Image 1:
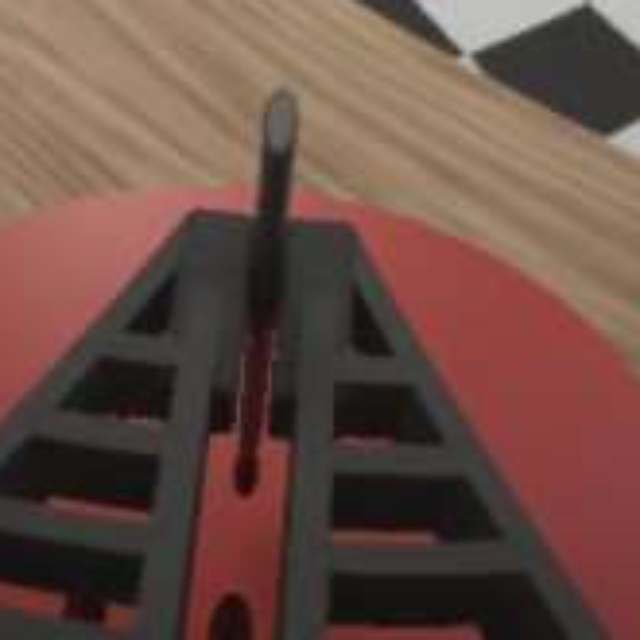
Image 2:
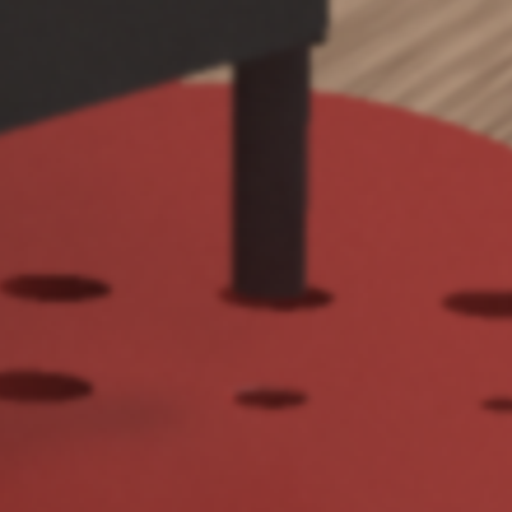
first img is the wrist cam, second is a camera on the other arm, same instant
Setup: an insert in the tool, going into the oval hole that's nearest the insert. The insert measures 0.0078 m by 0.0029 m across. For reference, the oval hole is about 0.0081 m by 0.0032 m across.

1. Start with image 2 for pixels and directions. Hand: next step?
It's lined up and straight, so guide it straight in.
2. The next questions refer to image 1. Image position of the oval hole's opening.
[246, 471]
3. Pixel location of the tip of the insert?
[250, 434]
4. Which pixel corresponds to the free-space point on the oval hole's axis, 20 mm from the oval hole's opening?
[251, 418]
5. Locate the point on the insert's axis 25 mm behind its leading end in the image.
[258, 351]
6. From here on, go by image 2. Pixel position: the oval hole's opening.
[267, 396]
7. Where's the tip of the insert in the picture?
[268, 292]
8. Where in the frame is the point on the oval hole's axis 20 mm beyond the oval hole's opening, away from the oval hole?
[269, 250]
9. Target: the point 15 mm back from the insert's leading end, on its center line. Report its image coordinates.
[270, 175]
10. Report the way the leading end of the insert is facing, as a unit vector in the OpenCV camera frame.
[0.04, 0.79, 0.61]
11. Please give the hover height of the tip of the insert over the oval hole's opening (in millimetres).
14.5 mm
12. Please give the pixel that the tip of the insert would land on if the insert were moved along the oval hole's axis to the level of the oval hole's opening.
[267, 396]
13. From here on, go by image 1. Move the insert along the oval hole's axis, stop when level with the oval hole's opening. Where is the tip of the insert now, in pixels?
[246, 472]
